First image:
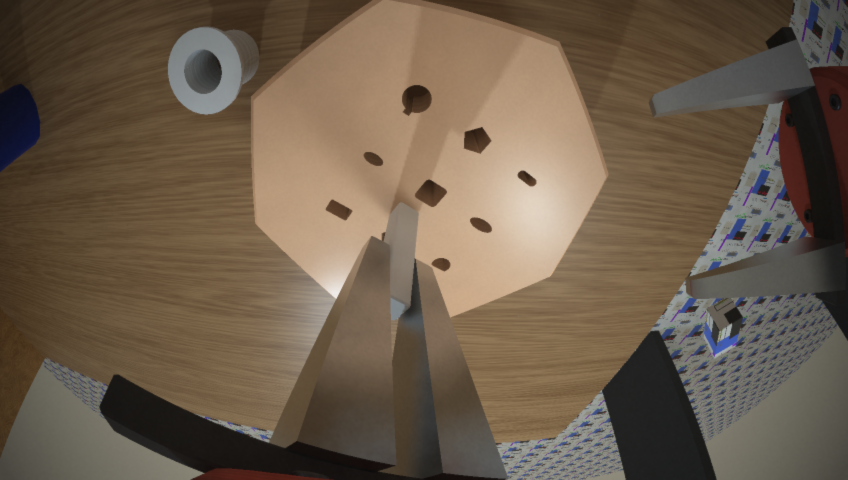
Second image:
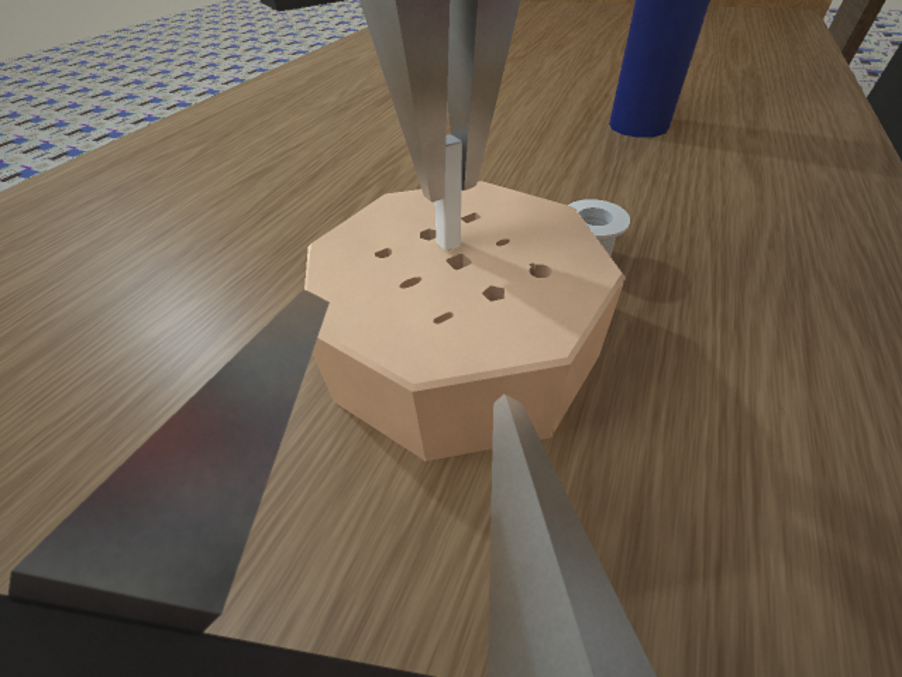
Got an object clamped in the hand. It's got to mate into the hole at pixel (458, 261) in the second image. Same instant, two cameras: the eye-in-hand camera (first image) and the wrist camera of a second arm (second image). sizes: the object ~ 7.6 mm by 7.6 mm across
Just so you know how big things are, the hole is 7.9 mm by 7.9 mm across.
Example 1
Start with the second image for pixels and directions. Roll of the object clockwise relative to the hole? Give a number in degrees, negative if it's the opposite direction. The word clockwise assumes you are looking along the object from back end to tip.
0
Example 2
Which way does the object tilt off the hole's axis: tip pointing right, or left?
Left
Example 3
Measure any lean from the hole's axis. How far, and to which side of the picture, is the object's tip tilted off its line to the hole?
2° to the left
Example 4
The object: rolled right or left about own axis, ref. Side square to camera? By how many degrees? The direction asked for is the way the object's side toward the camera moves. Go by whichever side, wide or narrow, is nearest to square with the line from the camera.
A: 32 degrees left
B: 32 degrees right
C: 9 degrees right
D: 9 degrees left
B
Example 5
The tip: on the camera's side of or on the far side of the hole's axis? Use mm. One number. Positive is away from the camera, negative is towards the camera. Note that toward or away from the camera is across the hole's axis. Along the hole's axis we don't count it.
10.9
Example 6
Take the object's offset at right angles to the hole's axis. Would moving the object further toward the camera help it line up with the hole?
Yes
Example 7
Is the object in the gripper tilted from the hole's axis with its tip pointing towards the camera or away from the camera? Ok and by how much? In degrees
2 degrees towards
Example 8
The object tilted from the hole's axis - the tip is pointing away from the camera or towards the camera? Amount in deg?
2 degrees towards
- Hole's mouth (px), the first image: (430, 193)
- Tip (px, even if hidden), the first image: (404, 214)
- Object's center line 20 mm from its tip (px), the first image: (397, 254)
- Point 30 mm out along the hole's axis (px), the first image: (432, 258)
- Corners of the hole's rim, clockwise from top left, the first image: (427, 178), (448, 191), (433, 208), (413, 196)
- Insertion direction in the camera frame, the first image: [0.00, -0.63, 0.78]
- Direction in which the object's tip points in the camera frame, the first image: [0.04, -0.61, 0.79]
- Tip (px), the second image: (448, 244)
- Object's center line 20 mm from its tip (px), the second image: (448, 196)
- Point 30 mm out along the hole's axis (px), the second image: (456, 186)
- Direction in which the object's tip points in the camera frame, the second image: [0.01, 0.69, 0.72]
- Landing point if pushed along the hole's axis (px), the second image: (448, 245)
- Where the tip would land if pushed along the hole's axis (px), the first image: (404, 214)
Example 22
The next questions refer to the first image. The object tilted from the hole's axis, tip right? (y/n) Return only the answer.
Yes
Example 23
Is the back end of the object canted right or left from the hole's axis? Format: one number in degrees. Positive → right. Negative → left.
-2
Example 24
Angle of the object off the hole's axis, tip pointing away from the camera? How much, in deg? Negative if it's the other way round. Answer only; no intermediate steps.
1
